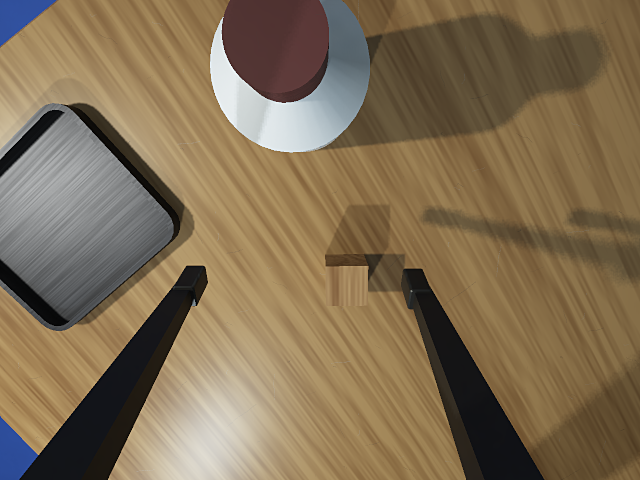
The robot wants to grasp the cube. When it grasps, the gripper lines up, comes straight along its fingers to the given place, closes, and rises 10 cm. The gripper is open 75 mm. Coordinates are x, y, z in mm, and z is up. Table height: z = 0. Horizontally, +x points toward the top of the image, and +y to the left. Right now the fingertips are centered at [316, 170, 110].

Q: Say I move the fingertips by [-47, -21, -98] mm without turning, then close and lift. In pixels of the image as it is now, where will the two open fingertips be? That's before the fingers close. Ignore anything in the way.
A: [288, 292] and [399, 293]

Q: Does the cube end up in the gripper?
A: Yes
